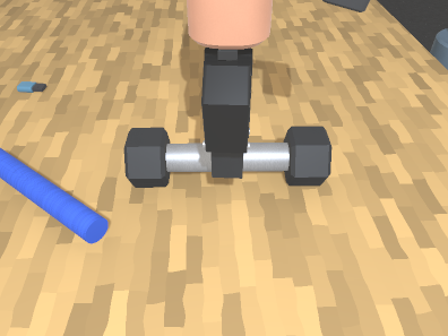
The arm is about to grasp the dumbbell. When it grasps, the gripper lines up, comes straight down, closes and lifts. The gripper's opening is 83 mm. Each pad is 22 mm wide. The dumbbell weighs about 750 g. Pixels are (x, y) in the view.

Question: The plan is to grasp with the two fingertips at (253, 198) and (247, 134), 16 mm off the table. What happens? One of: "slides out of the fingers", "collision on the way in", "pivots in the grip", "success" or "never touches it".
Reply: success
